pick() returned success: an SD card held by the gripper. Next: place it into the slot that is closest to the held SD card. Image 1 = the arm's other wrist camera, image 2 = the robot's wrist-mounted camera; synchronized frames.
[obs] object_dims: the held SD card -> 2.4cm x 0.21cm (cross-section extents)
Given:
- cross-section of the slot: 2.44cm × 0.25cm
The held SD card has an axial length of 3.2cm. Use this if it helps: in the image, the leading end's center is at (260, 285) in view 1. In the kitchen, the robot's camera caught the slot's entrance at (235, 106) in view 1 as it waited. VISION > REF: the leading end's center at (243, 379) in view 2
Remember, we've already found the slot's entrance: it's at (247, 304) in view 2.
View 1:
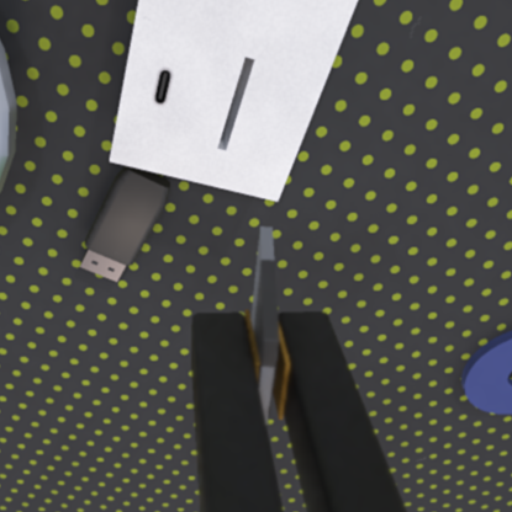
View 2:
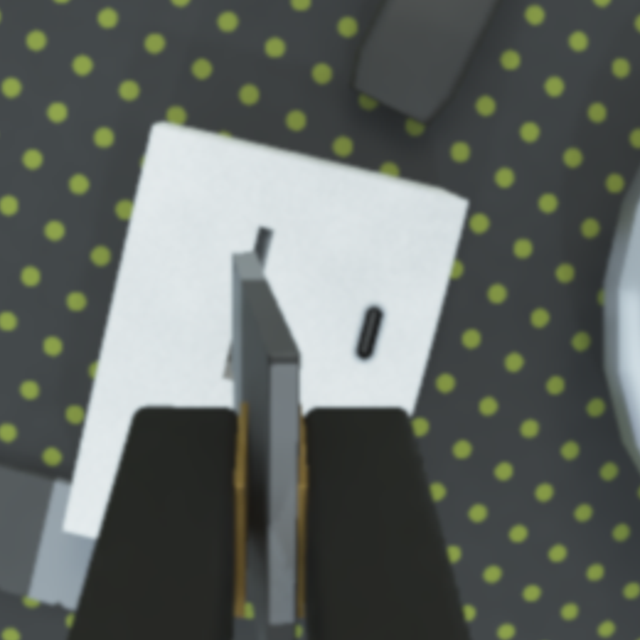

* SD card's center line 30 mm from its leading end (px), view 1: (263, 396)
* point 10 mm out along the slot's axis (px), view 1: (237, 122)
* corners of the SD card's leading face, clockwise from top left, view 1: (260, 225), (272, 226), (260, 337), (249, 336)
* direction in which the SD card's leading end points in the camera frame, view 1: [0.08, -0.63, 0.78]
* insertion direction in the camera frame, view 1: [0.00, -0.68, 0.73]
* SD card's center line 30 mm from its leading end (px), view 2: (279, 514)
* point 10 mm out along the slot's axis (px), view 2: (248, 317)
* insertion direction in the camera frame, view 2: [0.01, -0.12, 0.99]
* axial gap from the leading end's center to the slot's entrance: 69.6 mm
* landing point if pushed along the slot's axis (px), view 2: (239, 268)
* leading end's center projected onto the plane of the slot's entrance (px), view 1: (238, 127)
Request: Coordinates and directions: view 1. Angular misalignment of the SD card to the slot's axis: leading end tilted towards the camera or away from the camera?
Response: away
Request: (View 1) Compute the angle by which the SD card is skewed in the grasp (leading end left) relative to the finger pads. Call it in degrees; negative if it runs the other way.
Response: -6.1
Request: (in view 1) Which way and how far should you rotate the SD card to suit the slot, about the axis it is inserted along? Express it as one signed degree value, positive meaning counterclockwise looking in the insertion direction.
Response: -13.8°
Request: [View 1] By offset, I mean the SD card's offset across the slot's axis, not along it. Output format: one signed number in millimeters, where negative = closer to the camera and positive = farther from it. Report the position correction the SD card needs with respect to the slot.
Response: -5.7
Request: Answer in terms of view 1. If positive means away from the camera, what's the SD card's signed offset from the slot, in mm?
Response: +5.7 mm
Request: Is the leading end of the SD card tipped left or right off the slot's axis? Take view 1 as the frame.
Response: right
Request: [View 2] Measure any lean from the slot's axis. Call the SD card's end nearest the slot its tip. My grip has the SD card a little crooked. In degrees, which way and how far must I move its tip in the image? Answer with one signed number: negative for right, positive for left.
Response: -4.3°
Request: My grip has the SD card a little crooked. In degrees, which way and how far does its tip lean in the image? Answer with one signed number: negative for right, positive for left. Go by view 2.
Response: 4.3°
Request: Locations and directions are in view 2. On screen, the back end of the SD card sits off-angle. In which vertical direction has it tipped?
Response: Down
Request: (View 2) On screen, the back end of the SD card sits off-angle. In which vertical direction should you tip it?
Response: Up
